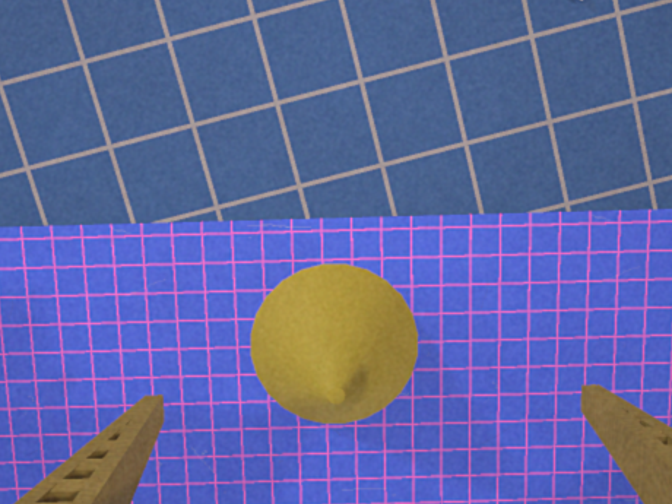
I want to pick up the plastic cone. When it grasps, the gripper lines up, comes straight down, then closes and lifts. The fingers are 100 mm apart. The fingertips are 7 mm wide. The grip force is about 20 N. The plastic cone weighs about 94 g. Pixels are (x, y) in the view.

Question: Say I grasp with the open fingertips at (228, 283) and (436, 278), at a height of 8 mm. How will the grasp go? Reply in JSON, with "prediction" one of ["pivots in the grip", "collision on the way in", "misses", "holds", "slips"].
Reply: {"prediction": "slips"}
